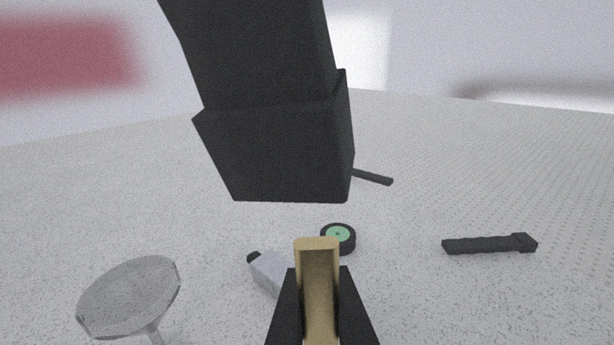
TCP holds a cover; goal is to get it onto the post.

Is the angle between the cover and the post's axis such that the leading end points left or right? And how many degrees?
right, 9°
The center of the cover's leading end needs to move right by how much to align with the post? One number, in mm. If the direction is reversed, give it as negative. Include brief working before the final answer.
Leading end at (296, 175), post at (315, 242)
Gap along the axis ≈ 13.5 mm
Pushed straight on, it lands at (302, 240)
Its miss has a component of 13.7 px left
Scale that way ≈ 5.55 px/mm
Offset = 13.7 / 5.55 = 2.5 mm
Final answer: +2.5
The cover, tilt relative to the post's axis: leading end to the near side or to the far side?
far side
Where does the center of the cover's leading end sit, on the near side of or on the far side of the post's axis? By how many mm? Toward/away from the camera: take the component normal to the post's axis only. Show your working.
Leading end at (296, 175), post at (315, 242)
Gap along the axis ≈ 13.5 mm
Pushed straight on, it lands at (302, 240)
Its miss has a component of 2.8 px to the far side
Scale that way ≈ 3.86 px/mm
Offset = 2.8 / 3.86 = 0.7 mm
Final answer: far side, 0.7 mm
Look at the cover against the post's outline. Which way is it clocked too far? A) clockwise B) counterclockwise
A
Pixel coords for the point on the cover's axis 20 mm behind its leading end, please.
(256, 37)
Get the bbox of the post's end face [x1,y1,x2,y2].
[293, 236, 339, 250]
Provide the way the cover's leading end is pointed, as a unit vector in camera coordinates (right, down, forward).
[0.20, 0.78, 0.60]
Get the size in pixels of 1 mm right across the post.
5.6
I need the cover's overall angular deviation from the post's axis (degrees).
13°
